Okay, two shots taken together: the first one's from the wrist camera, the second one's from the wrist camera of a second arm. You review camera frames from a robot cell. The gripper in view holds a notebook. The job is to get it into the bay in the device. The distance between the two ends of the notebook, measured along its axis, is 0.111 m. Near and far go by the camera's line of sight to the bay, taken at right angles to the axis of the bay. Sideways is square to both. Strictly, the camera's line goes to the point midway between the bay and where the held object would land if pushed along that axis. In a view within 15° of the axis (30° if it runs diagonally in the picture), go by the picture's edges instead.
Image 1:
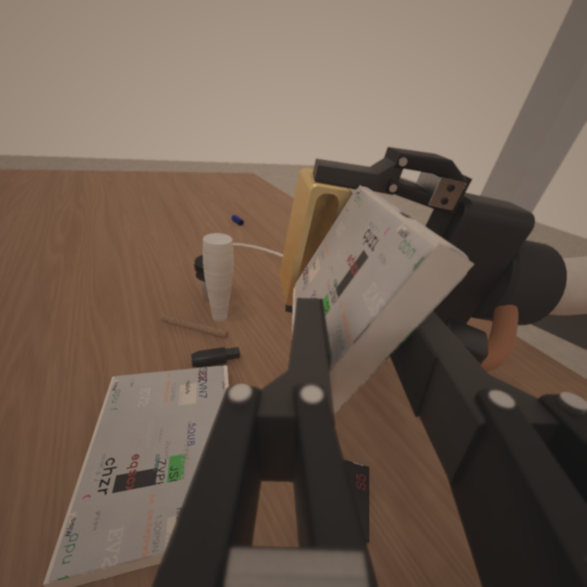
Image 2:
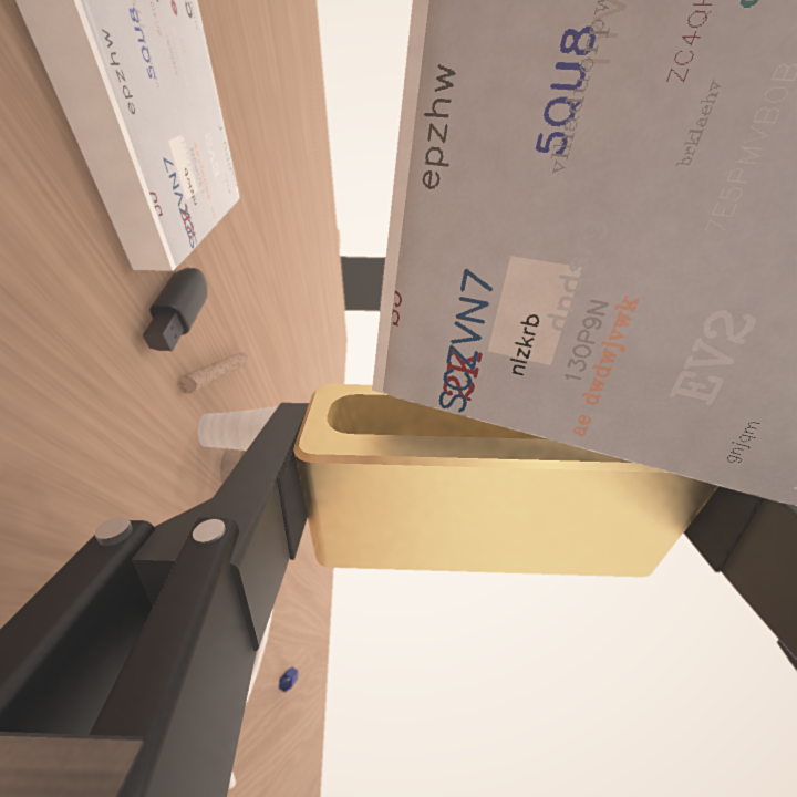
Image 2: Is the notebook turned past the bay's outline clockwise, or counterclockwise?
clockwise
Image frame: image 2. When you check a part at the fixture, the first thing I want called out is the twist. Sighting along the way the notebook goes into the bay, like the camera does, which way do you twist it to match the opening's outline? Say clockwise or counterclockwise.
counterclockwise
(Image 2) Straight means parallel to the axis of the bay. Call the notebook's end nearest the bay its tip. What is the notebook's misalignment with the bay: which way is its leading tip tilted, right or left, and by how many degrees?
Left, 2 degrees
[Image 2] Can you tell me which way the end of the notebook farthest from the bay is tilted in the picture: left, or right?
Right
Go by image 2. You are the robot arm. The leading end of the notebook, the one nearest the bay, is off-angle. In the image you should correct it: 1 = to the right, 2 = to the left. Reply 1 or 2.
1
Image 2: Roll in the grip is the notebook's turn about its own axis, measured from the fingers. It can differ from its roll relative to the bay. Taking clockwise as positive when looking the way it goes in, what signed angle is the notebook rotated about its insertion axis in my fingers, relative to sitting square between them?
29°
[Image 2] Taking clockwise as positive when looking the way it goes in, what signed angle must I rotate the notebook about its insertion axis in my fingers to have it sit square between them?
-29°
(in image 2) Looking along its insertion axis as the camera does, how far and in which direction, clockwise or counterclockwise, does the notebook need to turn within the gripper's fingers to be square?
It needs to turn 29° counterclockwise in the fingers.
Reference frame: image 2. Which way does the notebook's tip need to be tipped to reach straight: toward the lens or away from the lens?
Away from the lens, by 12°.
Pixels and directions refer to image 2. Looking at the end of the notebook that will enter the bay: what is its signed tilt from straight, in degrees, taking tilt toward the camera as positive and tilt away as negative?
12°
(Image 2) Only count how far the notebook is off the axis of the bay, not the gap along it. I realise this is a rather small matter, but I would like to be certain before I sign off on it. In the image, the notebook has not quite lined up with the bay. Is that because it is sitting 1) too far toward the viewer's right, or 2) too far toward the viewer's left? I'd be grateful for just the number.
1
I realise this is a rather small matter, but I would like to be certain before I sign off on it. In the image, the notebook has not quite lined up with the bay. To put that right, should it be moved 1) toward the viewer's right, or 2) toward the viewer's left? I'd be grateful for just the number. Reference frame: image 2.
2
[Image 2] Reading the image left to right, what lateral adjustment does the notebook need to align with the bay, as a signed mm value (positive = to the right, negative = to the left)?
-12.8 mm
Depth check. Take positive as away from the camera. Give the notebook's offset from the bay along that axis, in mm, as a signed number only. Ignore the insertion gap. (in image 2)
-4.4
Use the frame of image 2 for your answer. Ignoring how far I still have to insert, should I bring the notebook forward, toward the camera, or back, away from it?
I should bring it back.
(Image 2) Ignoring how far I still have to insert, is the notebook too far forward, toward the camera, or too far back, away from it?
It's too far forward.
